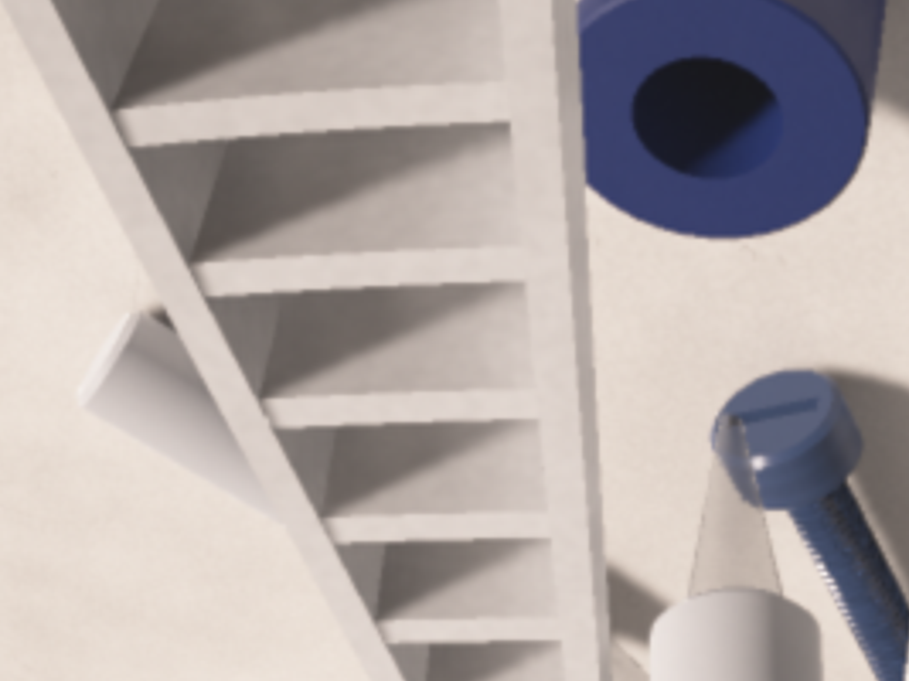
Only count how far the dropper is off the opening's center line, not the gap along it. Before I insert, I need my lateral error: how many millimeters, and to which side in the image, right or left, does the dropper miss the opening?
6.8 mm, right
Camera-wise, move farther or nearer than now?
Nearer
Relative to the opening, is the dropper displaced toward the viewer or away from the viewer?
Away from the viewer
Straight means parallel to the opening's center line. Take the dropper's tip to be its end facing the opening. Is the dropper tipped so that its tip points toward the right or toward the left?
Its tip points toward the left.
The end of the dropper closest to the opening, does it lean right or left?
It leans left.
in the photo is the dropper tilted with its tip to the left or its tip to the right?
left
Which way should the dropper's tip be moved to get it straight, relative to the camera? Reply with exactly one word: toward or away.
away
